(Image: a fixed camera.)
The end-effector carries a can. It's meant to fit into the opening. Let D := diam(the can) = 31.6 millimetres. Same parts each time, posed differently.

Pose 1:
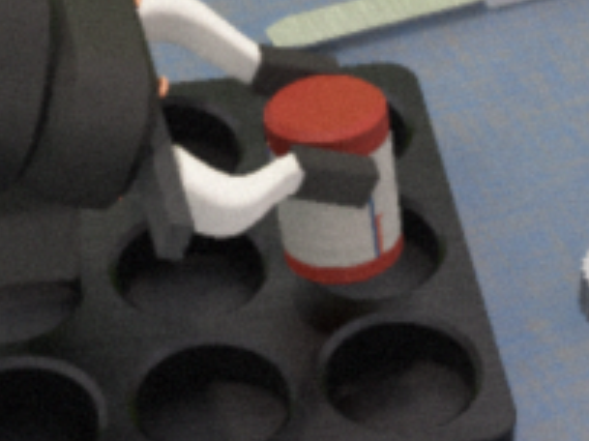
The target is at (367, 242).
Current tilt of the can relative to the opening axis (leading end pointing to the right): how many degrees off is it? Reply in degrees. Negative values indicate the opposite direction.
6
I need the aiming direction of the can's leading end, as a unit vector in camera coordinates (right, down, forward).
[0.05, 0.79, 0.61]

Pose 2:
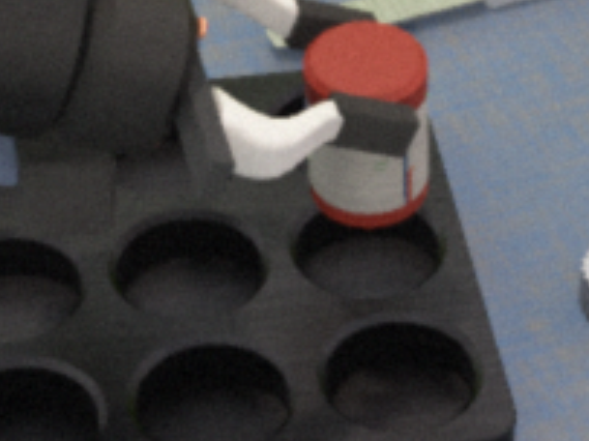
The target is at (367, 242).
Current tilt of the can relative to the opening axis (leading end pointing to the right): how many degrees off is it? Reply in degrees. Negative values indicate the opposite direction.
1
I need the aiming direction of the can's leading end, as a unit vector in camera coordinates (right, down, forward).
[-0.04, 0.64, 0.77]

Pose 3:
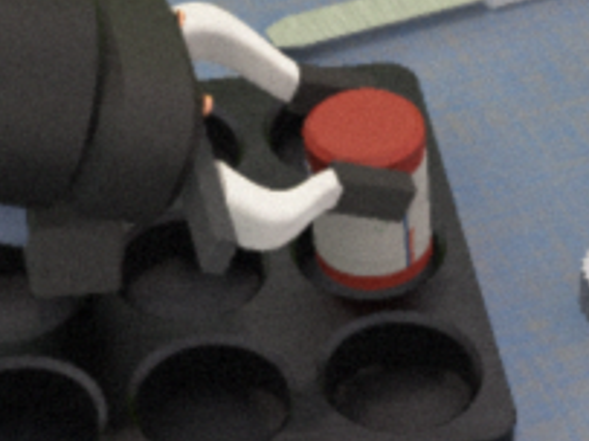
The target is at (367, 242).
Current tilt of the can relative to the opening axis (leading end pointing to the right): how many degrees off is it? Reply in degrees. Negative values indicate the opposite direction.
4
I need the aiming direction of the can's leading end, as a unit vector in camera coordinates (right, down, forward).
[0.00, 0.69, 0.73]

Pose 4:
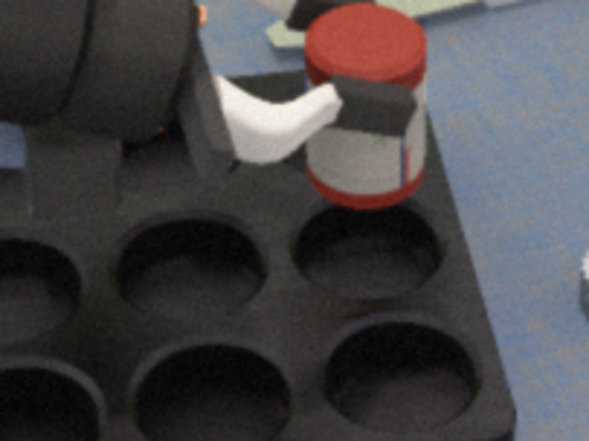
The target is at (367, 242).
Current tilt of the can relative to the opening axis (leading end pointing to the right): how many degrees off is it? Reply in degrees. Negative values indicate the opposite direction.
0
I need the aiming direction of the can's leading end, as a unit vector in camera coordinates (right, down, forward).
[-0.06, 0.69, 0.72]

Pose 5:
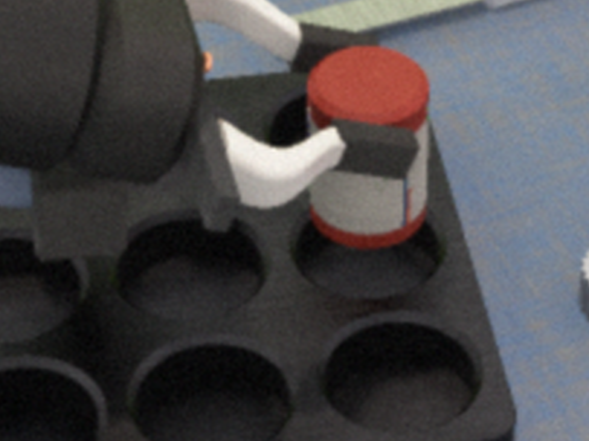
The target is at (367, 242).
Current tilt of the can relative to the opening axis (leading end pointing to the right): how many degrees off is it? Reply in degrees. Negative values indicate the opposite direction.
0
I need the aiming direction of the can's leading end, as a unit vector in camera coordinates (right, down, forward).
[-0.06, 0.69, 0.72]

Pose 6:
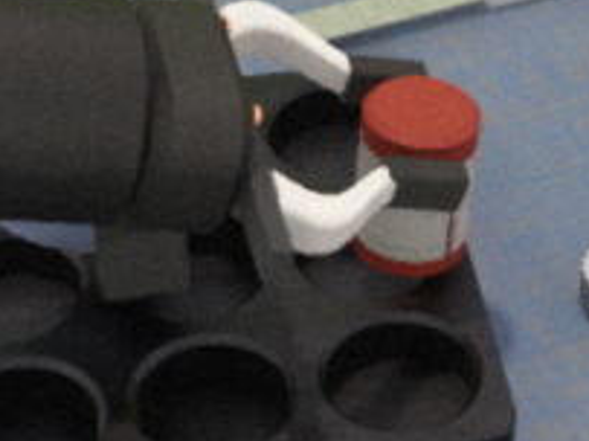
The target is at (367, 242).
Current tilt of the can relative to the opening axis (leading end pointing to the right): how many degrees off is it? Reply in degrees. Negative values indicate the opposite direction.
-4
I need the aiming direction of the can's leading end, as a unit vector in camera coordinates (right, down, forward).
[-0.13, 0.74, 0.66]

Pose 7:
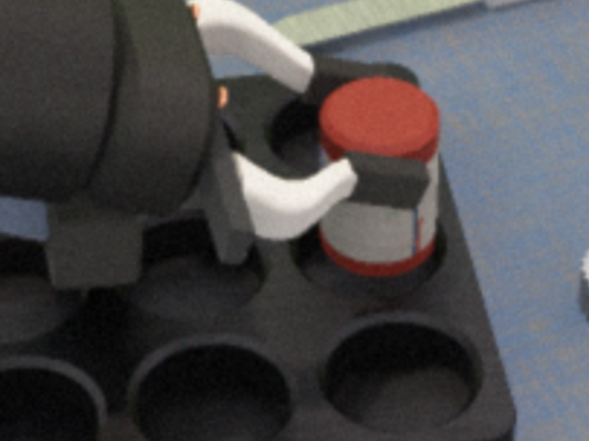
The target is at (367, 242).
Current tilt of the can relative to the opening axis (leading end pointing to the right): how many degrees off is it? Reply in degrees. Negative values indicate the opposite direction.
0
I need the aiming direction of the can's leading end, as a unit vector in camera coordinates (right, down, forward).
[-0.07, 0.69, 0.72]

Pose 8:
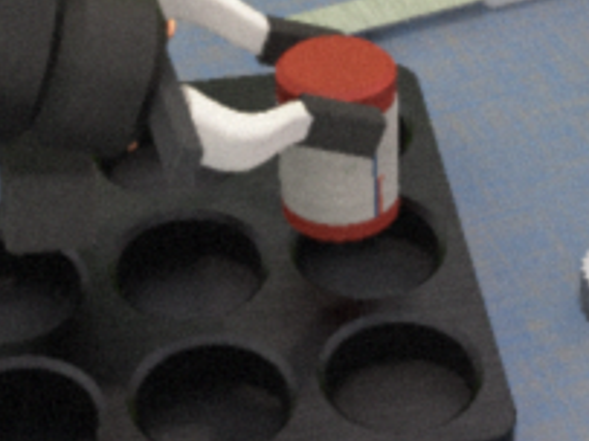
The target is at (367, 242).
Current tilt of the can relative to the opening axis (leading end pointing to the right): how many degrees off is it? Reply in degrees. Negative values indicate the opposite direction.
1
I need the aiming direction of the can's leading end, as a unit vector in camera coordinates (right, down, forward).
[-0.03, 0.78, 0.63]
